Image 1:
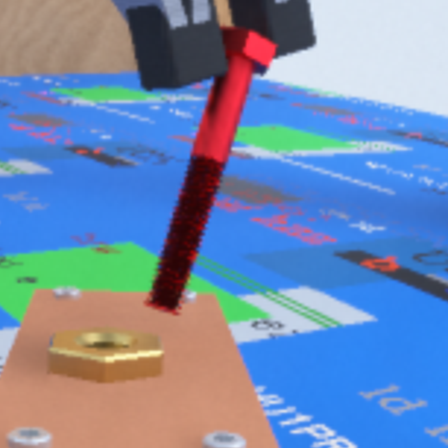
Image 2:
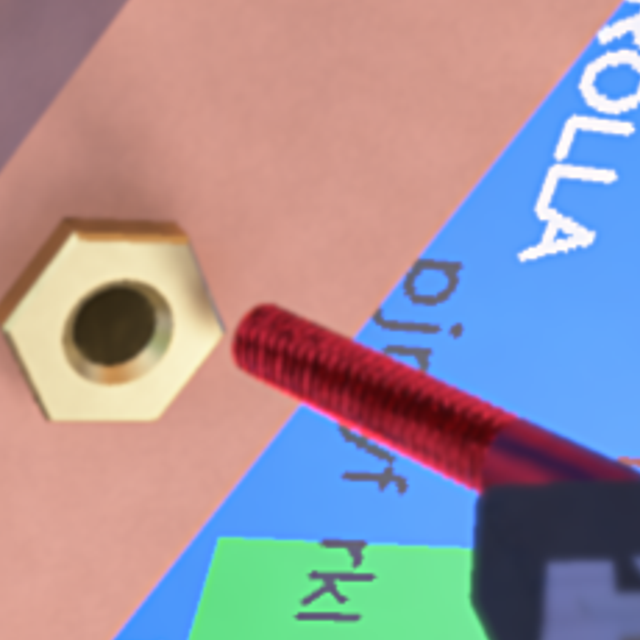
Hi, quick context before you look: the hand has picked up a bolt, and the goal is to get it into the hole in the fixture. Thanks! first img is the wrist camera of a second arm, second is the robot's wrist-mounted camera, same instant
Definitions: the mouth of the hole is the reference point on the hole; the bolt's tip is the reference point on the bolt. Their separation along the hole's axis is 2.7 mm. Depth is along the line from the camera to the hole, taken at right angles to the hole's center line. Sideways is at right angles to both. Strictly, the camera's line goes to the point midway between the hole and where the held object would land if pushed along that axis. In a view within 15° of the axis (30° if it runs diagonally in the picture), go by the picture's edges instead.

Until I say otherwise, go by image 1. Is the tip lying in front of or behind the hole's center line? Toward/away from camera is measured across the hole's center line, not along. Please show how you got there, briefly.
Image 1: tip at (161, 310), hole at (106, 340)
Image 2: tip at (256, 337), hole at (118, 333)
Let g be the gap along the axis, d the offset away from image 1's camera, and s the offset to the right in image 1
s ≈ 6.7 mm
In image 1 it looks 3.9 mm out along the axis: 0.97 g + 0.25 d - 0.01 s = 3.9
In image 2 it looks 7.3 mm across the axis (right is positive): 0.94 d + 0.34 s = 7.3
Solving: g = 2.7 mm, d = 5.3 mm
Answer: Behind

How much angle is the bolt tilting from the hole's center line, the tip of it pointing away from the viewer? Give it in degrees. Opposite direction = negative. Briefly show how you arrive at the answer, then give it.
If it were straight, the bolt would be seen about 77° from end-on
It's seen about 93° from end-on
Its back end leans 93 - 77 = 16° away from the viewer, so its tip points toward the viewer
Answer: -16

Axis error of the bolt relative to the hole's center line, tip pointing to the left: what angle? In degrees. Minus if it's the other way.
16

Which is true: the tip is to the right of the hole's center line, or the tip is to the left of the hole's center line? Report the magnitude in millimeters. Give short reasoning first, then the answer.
Tip at (161, 310), hole at (106, 340)
Gap along the axis ≈ 2.7 mm
Pushed straight in, it lands at (160, 331)
Its miss has a component of 54.3 px to the right
Scale that way ≈ 8.14 px/mm
Offset = 54.3 / 8.14 = 6.7 mm
Answer: 6.7 mm right
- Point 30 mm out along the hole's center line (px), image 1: (111, 87)
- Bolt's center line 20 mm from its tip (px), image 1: (208, 158)
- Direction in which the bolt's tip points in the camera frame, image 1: [-0.31, 0.95, -0.04]
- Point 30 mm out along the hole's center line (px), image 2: (306, 610)
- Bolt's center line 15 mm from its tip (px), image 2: (440, 426)
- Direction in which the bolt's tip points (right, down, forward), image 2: [-0.60, -0.26, 0.76]
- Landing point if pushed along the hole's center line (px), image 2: (241, 319)

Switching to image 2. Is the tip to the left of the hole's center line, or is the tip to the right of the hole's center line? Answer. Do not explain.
Right

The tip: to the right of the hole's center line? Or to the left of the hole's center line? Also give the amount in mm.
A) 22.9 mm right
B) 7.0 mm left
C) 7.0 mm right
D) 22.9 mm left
C
